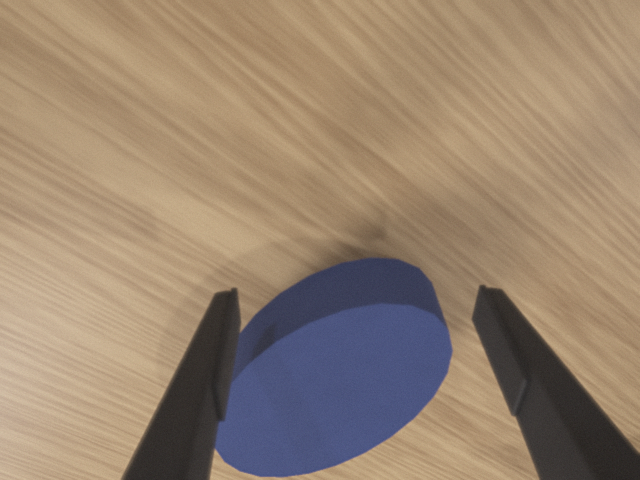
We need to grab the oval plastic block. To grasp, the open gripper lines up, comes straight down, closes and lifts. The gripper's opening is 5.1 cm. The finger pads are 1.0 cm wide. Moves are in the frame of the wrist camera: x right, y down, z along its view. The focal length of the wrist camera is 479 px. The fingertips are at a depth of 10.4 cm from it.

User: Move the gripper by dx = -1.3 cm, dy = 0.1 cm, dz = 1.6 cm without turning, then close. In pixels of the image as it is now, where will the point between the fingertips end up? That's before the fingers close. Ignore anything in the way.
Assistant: (300, 298)

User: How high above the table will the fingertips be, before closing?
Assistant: 0.8 cm

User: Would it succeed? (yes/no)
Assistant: no

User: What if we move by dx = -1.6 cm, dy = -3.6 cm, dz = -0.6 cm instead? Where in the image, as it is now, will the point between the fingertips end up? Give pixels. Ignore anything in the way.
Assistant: (280, 130)
